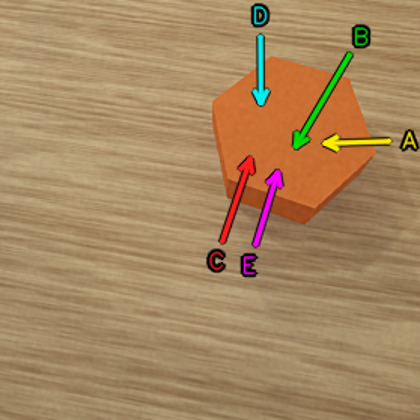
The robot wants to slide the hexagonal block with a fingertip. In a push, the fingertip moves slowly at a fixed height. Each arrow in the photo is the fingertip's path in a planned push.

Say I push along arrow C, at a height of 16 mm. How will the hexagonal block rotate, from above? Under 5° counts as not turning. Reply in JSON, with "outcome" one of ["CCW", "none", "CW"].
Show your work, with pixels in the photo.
The push goes from (222, 241) to (250, 159).
In the photo, it goes mostly up.
The center of mass is at (287, 138).
The push's line passes left of the center of mass.
Pushing up, left of the center of mass, turns it clockwise.
Answer: {"outcome": "CW"}
